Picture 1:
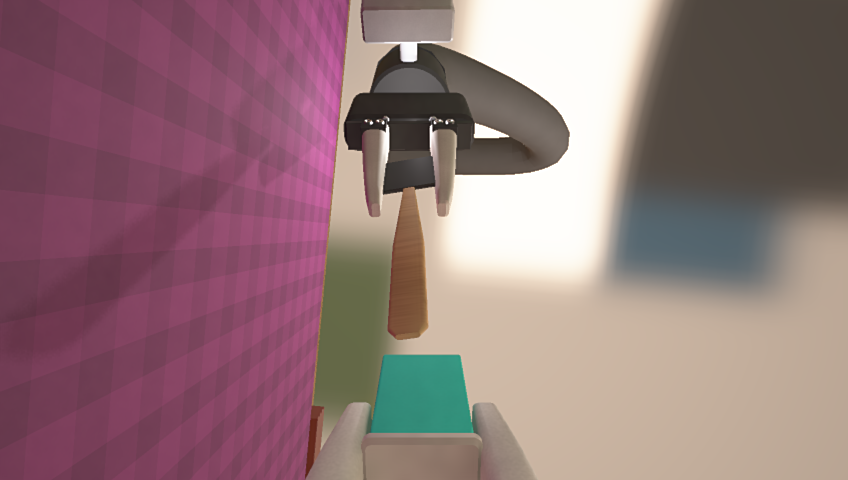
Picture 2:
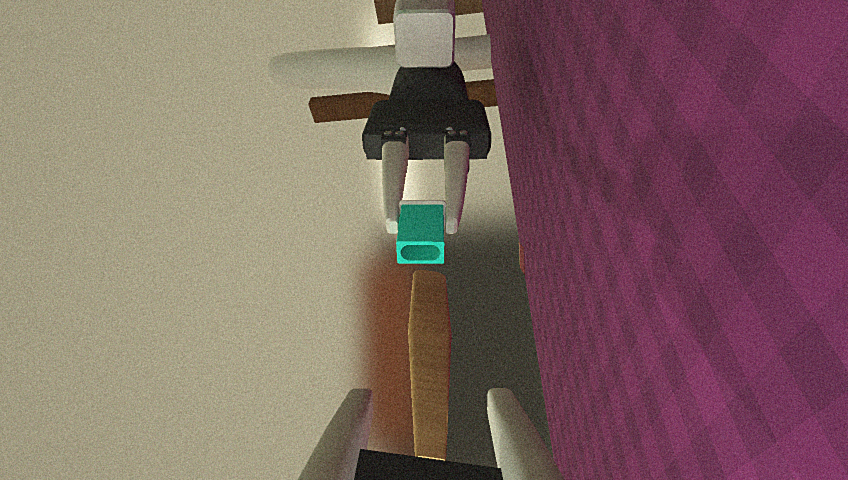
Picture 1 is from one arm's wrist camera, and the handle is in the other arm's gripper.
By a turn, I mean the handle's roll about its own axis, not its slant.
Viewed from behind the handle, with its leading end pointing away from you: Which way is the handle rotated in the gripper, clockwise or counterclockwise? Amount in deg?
9 degrees clockwise

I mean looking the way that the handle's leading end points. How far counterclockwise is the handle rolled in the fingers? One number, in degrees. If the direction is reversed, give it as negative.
-9

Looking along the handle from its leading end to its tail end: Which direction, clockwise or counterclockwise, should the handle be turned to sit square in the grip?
Clockwise

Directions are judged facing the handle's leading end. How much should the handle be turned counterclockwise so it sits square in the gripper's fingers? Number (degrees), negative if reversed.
-9

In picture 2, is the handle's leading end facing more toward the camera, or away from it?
Away
